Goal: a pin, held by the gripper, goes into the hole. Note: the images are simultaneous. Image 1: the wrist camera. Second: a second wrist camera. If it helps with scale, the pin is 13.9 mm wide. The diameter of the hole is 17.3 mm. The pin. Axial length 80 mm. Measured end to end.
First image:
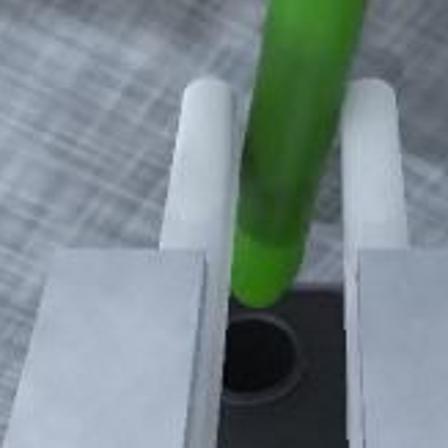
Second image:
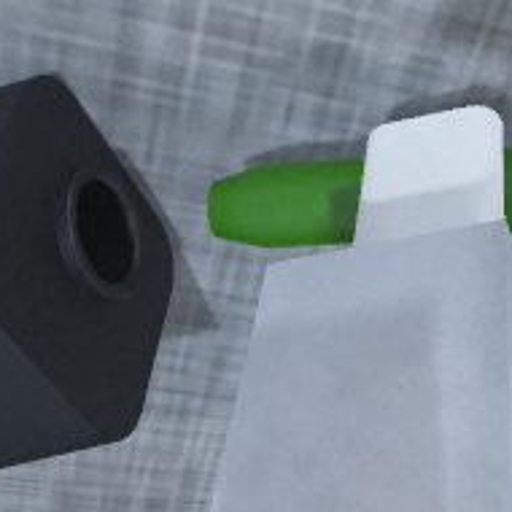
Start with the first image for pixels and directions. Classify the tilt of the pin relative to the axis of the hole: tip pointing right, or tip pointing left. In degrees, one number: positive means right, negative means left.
-10
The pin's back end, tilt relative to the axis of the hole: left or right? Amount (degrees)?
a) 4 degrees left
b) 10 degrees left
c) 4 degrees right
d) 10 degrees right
d
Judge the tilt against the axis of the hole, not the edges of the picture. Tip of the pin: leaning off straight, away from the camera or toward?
Away
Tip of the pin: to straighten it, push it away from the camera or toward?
Toward
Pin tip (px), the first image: (256, 285)
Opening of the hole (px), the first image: (250, 351)
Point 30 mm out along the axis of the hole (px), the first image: (242, 240)
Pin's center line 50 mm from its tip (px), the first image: (301, 81)
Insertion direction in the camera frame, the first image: [0.01, 0.82, 0.57]
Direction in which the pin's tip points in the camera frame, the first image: [-0.17, 0.77, 0.61]
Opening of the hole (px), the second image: (110, 229)
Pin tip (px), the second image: (217, 209)
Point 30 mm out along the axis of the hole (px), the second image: (281, 184)
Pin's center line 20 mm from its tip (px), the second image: (338, 201)
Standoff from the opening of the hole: 18 mm
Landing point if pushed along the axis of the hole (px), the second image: (116, 235)
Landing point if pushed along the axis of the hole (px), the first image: (260, 349)
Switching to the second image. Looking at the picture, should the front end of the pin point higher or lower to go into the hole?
lower
